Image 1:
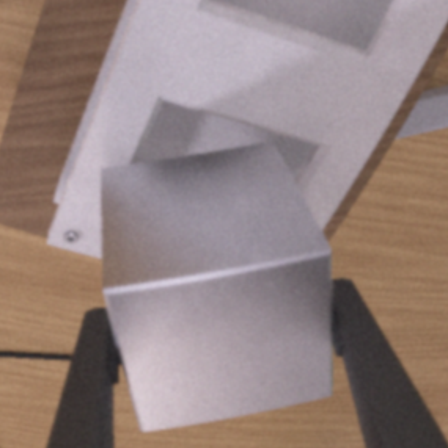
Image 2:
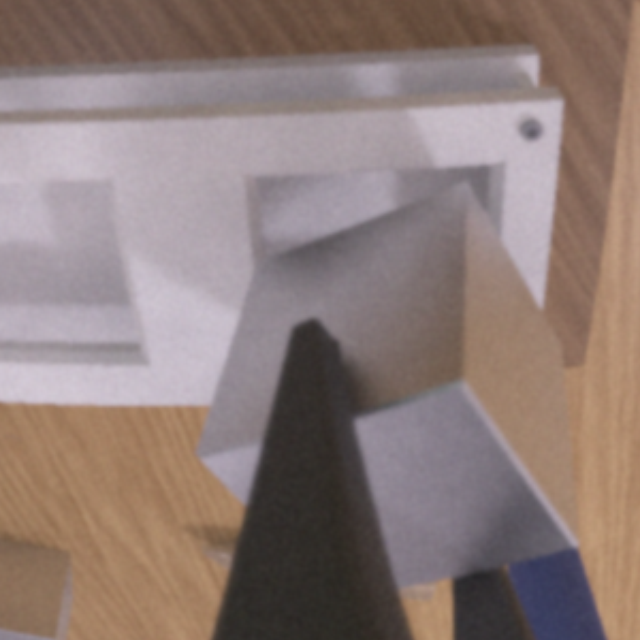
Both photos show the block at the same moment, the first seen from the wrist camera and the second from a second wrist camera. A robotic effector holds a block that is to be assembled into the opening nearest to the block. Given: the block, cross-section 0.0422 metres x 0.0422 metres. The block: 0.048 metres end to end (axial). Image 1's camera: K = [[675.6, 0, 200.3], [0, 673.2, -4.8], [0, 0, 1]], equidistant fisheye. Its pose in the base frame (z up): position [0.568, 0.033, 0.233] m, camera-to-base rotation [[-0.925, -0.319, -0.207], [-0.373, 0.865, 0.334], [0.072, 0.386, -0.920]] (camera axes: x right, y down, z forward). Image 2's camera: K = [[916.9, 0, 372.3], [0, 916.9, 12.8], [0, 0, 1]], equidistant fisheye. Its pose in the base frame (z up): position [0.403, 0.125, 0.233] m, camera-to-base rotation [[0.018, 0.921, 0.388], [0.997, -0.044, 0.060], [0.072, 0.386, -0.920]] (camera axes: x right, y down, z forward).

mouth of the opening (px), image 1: (212, 192)
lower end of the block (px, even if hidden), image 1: (196, 225)
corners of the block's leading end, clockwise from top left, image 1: (103, 169), (269, 142), (279, 271), (130, 297)
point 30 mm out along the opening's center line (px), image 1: (224, 274)
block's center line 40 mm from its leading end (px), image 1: (223, 327)
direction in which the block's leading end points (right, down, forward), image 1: [-0.14, -0.24, 0.96]
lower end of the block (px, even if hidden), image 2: (413, 304)
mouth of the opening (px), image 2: (377, 270)
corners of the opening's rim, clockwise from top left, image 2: (255, 182), (494, 169), (483, 343), (273, 356)
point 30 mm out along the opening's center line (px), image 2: (391, 382)
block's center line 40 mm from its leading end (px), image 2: (397, 470)
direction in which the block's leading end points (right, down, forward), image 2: [0.10, -0.38, 0.92]
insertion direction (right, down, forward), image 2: [-0.07, -0.39, 0.92]
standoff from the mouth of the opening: 7.6 mm
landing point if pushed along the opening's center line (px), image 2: (408, 279)
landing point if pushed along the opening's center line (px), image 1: (194, 206)
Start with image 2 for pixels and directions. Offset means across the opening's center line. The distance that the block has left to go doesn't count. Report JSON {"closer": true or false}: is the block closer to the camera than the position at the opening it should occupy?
{"closer": false}
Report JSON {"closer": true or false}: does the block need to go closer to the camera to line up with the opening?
{"closer": true}
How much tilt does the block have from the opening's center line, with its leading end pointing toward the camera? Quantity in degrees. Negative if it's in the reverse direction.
-1
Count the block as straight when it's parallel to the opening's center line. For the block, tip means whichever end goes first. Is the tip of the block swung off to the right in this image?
Yes.
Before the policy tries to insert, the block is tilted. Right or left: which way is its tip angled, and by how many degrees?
Right, 10 degrees
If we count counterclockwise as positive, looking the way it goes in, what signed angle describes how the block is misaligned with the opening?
28°
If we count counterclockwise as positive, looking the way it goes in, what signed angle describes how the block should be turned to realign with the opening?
-28°
